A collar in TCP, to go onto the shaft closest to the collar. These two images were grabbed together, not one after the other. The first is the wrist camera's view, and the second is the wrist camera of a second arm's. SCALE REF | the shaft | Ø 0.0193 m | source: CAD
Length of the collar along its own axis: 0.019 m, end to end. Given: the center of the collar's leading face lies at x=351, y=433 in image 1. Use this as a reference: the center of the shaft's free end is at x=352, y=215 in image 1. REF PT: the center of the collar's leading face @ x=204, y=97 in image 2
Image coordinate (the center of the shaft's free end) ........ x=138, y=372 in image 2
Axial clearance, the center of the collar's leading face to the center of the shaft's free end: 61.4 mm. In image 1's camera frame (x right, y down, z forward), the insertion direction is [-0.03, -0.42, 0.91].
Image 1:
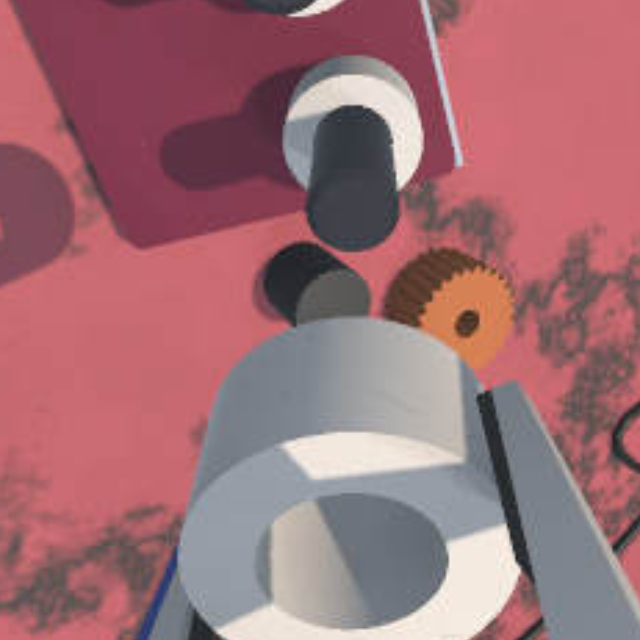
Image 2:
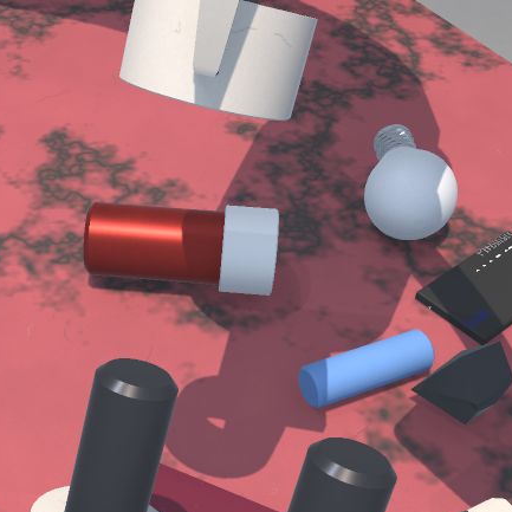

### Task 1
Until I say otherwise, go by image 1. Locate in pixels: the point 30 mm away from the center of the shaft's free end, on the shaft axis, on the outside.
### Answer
x=352, y=296
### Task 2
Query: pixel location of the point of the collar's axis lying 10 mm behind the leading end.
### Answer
x=351, y=495
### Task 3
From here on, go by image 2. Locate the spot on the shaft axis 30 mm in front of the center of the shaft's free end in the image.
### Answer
x=169, y=246
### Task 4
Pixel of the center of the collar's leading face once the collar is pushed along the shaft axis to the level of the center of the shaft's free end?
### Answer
x=138, y=372
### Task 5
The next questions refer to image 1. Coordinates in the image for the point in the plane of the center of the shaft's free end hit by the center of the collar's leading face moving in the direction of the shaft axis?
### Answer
x=352, y=215
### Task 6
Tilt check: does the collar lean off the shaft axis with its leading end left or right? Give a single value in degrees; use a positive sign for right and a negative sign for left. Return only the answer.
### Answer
0
